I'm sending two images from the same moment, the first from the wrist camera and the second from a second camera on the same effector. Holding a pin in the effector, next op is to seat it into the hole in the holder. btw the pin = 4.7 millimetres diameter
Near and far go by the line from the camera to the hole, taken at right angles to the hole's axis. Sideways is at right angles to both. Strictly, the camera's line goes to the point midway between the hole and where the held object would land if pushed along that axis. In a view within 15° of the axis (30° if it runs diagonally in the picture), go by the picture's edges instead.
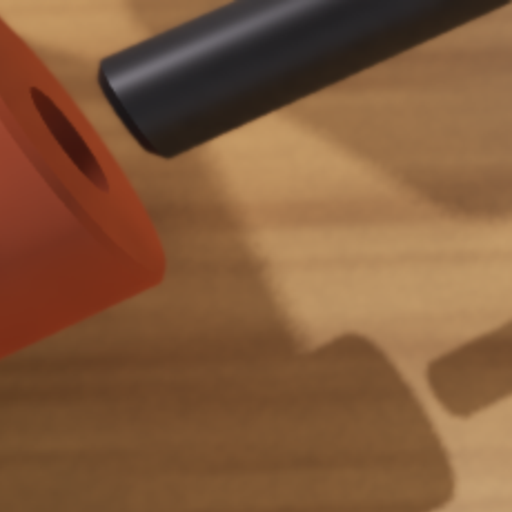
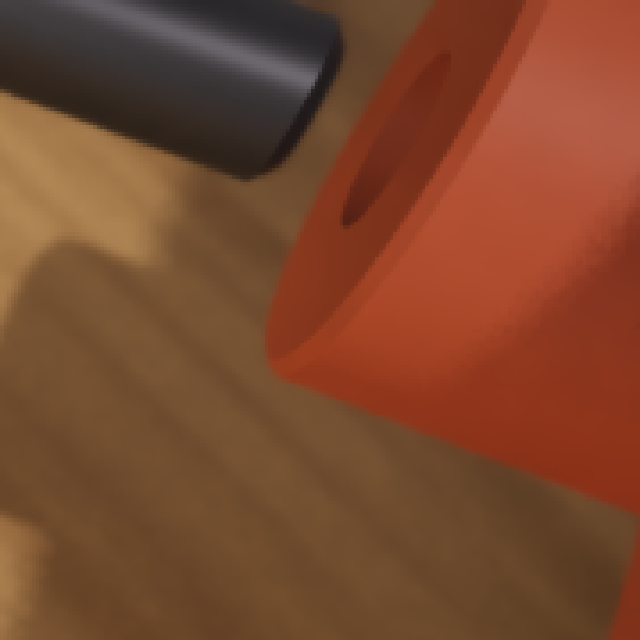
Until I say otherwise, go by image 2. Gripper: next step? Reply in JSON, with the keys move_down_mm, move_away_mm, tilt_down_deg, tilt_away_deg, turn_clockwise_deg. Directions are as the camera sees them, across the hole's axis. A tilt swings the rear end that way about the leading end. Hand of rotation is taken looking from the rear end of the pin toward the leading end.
{"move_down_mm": 0.1, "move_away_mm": 0.1, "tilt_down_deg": 0, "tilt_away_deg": 0, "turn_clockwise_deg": 0}

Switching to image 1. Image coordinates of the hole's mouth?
[71, 140]

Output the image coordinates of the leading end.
[124, 115]

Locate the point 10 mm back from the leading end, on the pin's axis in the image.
[326, 25]

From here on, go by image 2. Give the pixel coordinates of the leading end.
[308, 108]

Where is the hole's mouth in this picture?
[393, 141]

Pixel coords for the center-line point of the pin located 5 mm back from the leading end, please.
[143, 48]

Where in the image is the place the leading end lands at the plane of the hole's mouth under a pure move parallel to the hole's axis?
[395, 139]

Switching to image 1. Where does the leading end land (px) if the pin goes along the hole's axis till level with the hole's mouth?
[70, 139]

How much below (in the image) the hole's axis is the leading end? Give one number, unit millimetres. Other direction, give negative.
0
